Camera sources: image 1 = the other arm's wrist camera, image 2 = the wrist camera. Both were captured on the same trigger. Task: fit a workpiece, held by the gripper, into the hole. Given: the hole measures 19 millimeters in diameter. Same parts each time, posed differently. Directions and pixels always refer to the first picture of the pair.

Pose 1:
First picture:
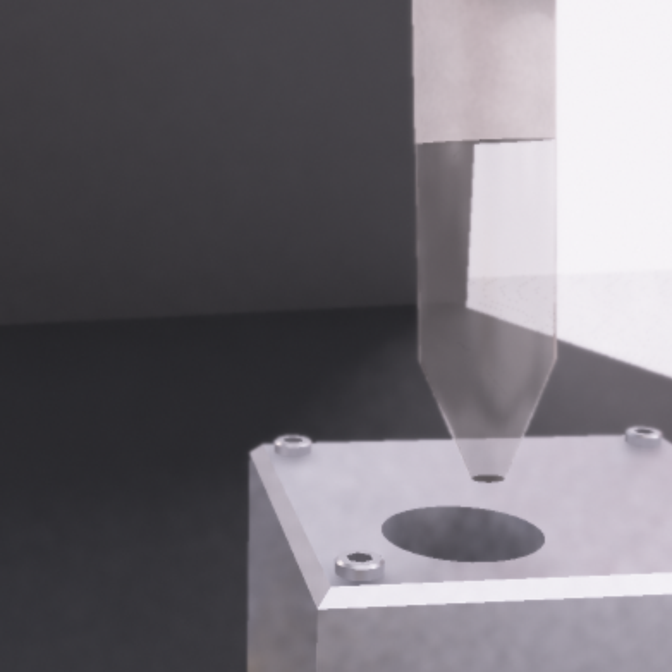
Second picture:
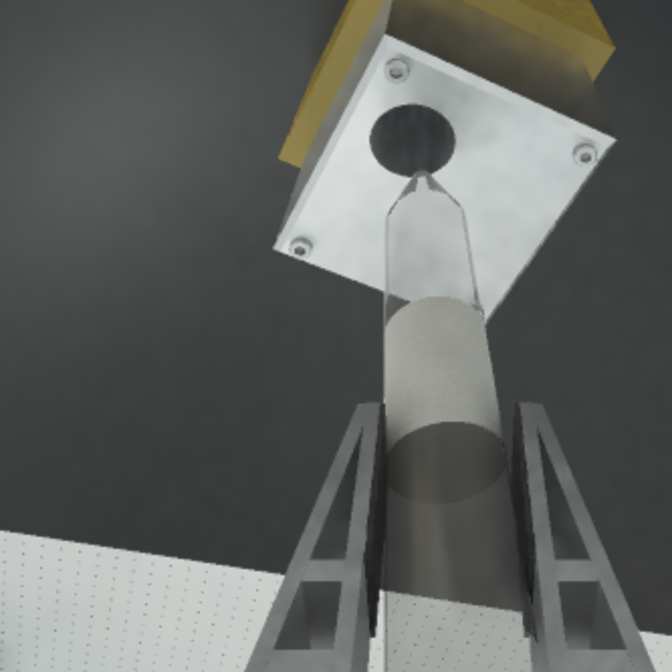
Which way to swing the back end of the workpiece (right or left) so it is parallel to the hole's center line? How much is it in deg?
4° right
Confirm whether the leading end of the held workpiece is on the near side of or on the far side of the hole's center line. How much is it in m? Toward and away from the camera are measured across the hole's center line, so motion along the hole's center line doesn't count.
0.0057 m to the far side
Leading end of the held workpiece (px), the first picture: (488, 478)

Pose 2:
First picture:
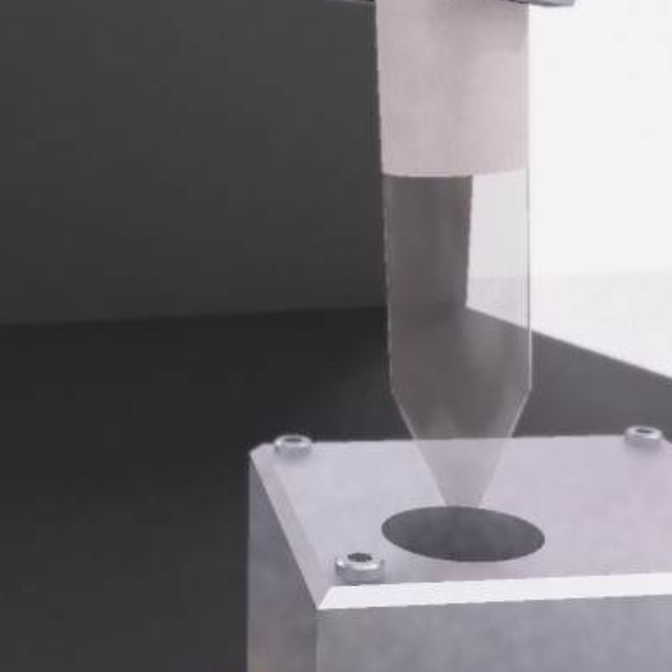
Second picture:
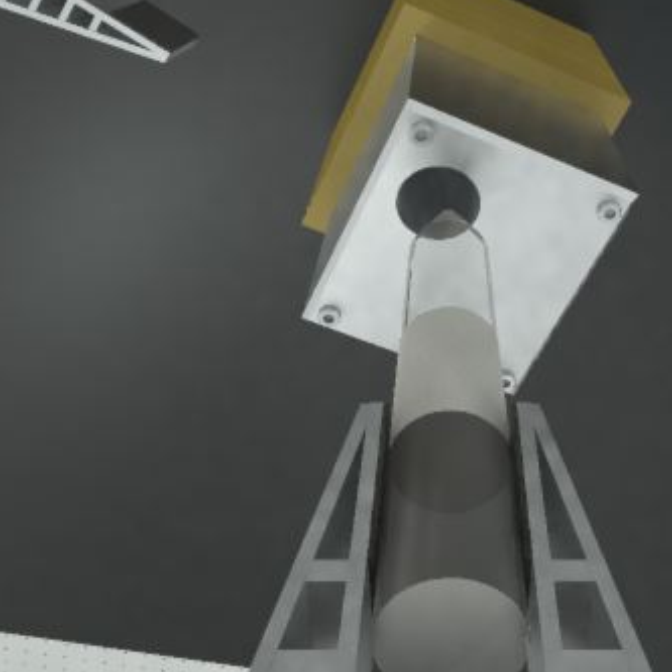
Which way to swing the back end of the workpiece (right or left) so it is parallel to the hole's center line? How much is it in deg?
4° right
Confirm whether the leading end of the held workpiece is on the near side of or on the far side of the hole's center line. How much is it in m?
0.0030 m to the far side
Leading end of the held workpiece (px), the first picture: (463, 504)

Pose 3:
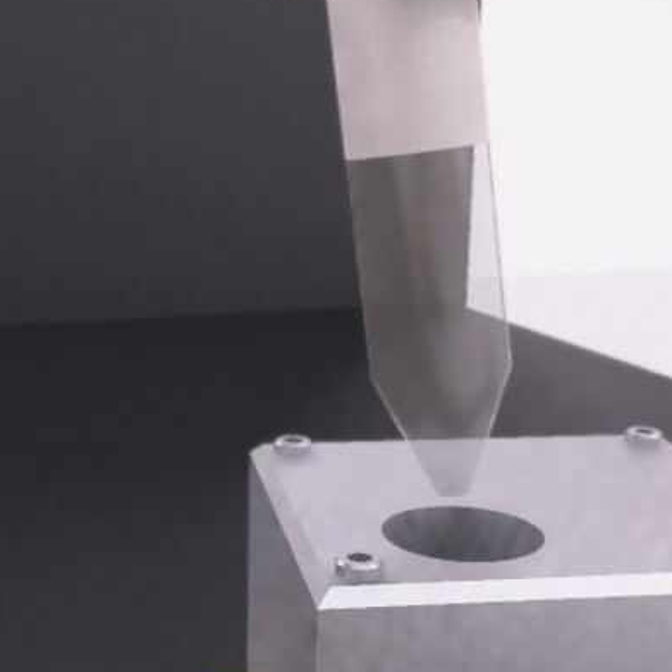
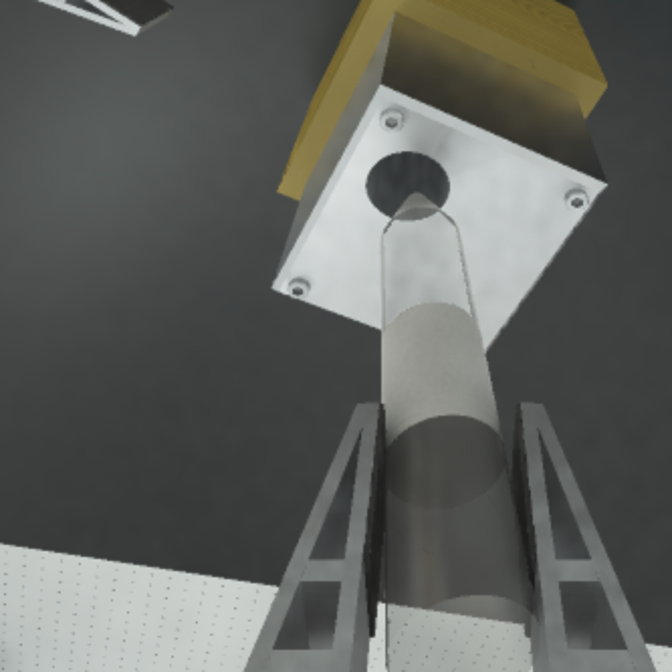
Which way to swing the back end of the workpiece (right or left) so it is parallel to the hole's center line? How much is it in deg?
8° right
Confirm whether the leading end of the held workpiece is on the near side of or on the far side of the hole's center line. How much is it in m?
0.0016 m to the far side
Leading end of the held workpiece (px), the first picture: (453, 491)
